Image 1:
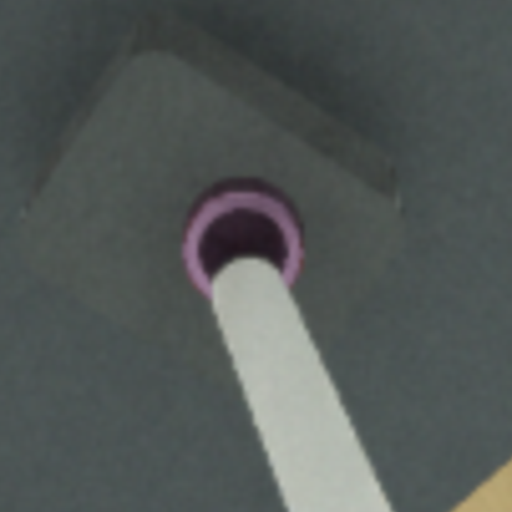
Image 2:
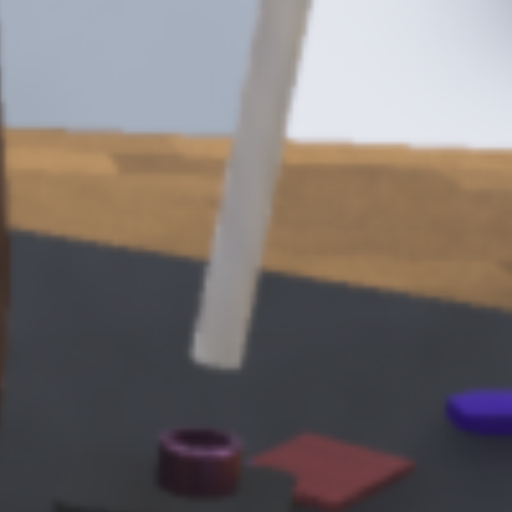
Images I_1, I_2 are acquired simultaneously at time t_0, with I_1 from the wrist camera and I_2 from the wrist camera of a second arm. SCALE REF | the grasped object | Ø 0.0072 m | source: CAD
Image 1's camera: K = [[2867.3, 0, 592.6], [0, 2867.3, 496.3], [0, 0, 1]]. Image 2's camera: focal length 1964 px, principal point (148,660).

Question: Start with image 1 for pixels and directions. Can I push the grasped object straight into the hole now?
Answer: Not yet. Tilt the grasped object's tail end 6.6° to the left, pivoting on its leading end. Move the grasped object 1 mm toward the top of the picture. Then guide it straight in.

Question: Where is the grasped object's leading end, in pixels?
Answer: (248,294)

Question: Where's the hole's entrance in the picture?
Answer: (243,252)

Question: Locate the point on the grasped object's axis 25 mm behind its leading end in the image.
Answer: (278,366)

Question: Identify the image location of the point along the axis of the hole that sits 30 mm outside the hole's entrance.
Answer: (240,331)

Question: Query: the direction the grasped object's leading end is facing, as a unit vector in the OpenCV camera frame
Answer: [-0.22, -0.32, 0.92]

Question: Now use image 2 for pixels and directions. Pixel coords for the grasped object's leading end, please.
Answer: (215,360)

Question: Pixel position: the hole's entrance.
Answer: (201,438)

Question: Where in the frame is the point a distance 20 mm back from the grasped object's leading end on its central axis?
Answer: (242,223)

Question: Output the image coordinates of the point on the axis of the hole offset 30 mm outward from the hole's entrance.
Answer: (218,237)

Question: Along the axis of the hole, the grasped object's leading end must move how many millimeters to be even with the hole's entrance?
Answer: 12 mm

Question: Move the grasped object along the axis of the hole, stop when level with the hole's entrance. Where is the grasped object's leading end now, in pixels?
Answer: (208,441)

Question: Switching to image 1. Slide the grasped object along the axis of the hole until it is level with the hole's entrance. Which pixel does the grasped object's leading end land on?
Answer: (249,263)
